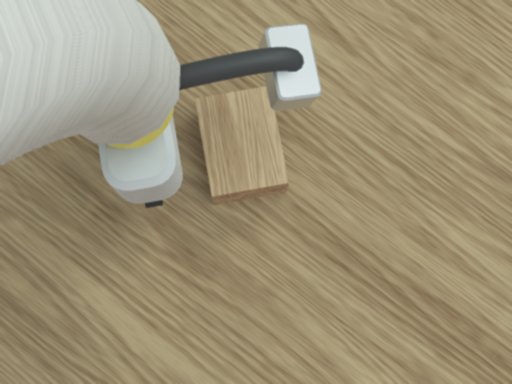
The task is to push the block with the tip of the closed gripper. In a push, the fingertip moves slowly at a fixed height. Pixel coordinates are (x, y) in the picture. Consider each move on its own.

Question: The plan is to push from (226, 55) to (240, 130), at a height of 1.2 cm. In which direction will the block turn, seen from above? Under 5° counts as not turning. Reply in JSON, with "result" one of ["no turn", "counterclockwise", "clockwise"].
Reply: {"result": "no turn"}

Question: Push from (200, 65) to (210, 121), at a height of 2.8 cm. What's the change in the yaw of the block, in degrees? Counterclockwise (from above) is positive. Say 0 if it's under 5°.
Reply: 10

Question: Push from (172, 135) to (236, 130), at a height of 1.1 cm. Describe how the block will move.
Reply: It slides, and turns clockwise by about 20° (seen from above).
